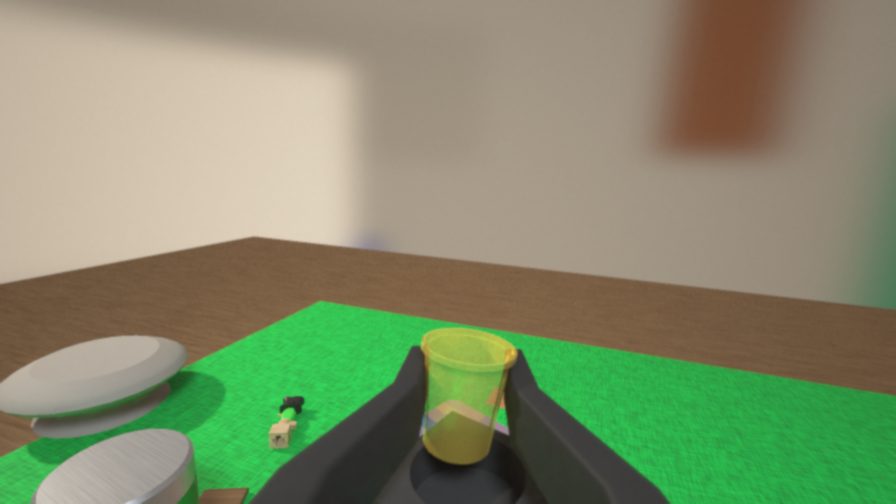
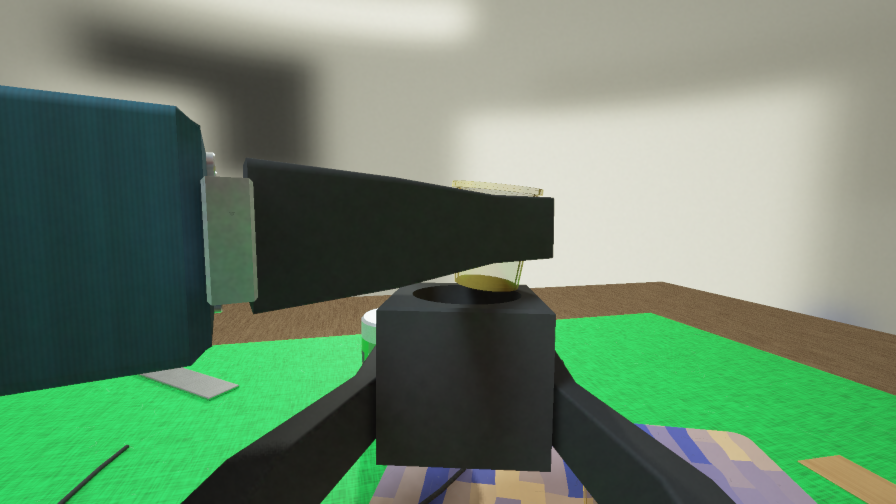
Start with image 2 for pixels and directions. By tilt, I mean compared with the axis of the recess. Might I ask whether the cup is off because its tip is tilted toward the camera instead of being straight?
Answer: No
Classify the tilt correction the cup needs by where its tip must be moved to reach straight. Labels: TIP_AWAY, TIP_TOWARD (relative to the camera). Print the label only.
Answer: TIP_TOWARD
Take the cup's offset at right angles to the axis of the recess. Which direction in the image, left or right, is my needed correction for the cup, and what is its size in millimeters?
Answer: Left, 6.7 mm
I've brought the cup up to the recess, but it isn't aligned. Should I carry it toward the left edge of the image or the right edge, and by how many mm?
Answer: The left edge, 6.7 mm
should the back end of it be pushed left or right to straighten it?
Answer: left
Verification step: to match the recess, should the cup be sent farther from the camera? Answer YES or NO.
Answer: NO
